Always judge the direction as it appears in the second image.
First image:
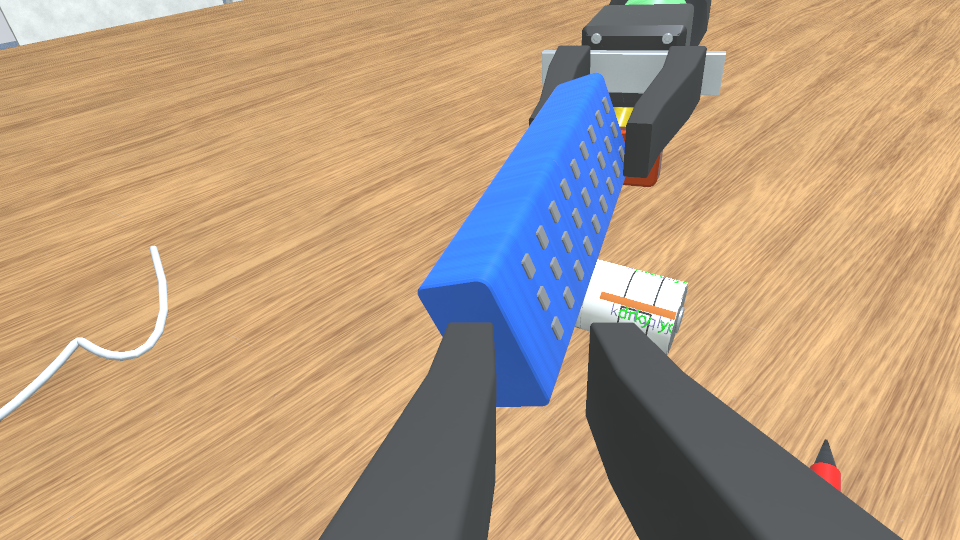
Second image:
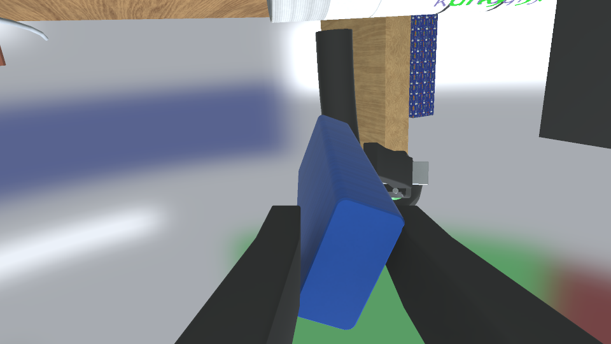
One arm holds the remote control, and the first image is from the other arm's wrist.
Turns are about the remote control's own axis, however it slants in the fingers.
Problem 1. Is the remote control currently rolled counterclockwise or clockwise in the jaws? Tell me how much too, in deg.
clockwise, 19°
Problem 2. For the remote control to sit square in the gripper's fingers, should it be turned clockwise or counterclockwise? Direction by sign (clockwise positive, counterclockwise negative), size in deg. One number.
-19
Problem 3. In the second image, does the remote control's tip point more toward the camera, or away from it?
away
